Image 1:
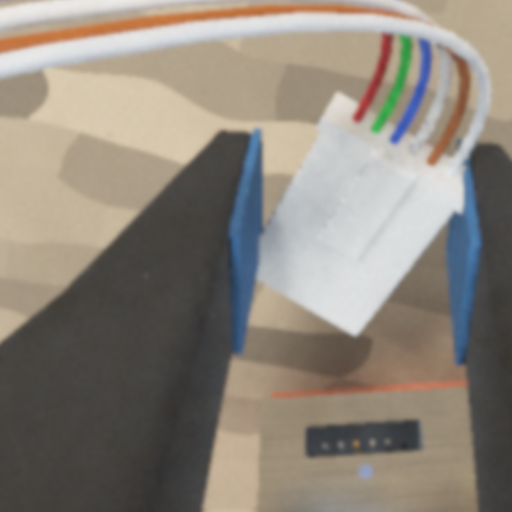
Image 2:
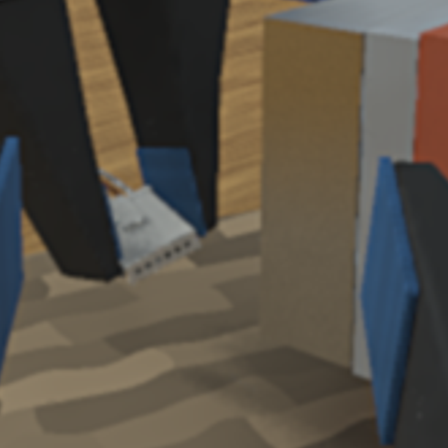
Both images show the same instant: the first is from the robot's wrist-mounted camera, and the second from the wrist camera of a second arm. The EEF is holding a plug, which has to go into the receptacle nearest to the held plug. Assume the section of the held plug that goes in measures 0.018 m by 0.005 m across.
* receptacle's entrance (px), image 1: (363, 438)
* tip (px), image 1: (303, 291)
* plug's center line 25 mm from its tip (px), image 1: (384, 172)
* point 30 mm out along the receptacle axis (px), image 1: (355, 327)
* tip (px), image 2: (162, 257)
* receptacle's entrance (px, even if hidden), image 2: (307, 272)
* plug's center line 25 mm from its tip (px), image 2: (124, 219)
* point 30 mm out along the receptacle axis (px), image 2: (195, 237)
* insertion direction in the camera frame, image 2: [0.77, 0.19, -0.60]
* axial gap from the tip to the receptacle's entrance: 3.38 cm
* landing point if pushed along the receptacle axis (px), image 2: (288, 299)
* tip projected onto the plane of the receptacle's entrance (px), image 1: (320, 419)
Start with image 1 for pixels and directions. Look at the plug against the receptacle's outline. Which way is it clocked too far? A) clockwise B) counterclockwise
A
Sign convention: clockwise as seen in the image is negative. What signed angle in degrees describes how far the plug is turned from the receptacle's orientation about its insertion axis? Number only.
-21
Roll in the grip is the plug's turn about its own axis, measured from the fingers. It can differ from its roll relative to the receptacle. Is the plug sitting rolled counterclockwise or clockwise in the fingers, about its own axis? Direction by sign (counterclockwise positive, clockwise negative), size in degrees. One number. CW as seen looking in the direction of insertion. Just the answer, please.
-16
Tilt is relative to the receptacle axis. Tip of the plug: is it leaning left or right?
Left.
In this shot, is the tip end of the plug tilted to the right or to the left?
It's tilted to the left.
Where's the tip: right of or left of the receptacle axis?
left
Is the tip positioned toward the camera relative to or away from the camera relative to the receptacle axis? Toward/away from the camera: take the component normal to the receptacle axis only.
away
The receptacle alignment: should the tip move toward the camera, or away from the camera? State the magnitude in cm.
toward, 0.41 cm
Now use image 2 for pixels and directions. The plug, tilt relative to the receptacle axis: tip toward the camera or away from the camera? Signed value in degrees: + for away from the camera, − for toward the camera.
-24
